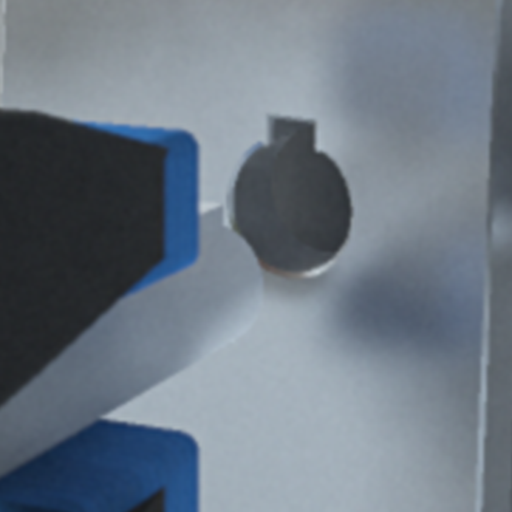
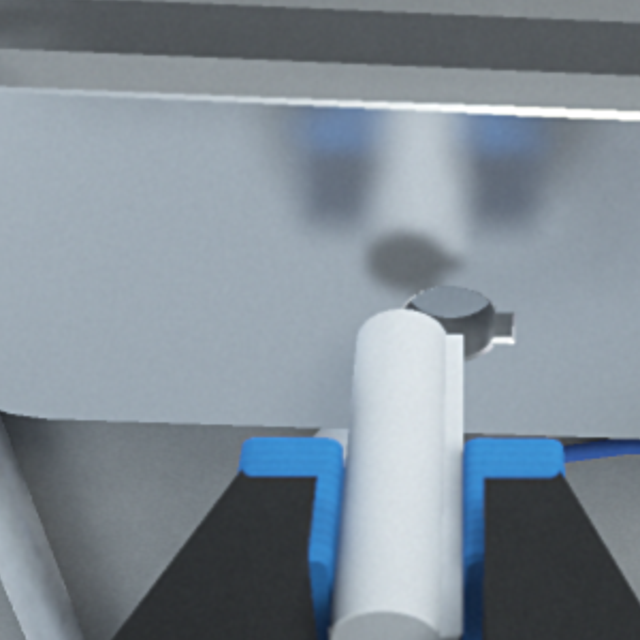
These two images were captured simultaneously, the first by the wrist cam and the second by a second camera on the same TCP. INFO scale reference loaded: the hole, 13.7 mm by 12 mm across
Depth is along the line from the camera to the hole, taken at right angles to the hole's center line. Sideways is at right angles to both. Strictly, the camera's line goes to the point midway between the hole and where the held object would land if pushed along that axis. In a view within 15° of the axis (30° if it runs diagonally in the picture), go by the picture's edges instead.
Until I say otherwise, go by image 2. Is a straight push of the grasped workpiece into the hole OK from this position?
No. Turn the grasped workpiece 2° clockwise, as seen from its rear end. Move the grasped workpiece 5 mm right and 4 mm to the far side. Then push it straight in.

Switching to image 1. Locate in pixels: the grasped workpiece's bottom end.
(211, 281)

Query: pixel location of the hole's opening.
(289, 206)

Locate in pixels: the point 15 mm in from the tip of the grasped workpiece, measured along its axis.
(115, 330)

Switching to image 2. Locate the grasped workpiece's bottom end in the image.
(402, 341)

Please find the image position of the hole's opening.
(449, 325)

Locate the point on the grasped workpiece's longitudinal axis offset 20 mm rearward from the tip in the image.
(395, 475)

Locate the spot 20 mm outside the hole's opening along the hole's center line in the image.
(447, 450)

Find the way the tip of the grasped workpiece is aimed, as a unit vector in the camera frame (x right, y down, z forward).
[0.00, -0.62, 0.78]

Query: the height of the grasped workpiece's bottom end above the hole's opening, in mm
7

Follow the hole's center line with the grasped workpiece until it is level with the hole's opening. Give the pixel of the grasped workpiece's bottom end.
(404, 301)

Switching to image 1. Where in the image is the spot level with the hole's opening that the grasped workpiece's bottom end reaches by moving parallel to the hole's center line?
(250, 261)
